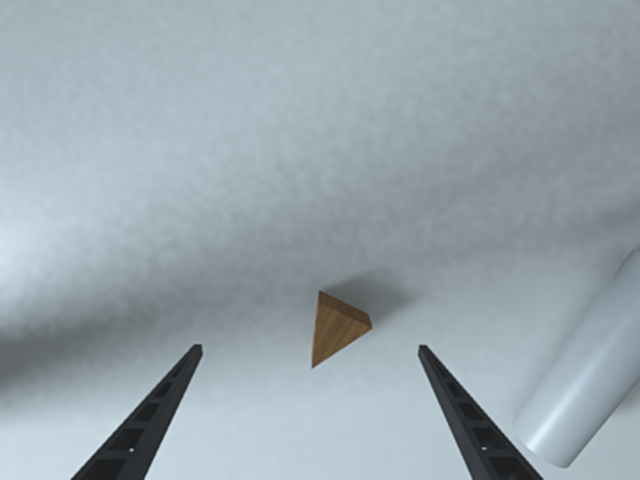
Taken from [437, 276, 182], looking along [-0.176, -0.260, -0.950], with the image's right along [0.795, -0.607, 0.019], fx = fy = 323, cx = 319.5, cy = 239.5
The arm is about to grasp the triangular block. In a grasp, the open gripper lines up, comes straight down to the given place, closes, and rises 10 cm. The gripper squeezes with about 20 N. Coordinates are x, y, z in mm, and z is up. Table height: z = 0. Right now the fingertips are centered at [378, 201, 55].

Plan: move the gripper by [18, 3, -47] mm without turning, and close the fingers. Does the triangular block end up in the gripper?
No
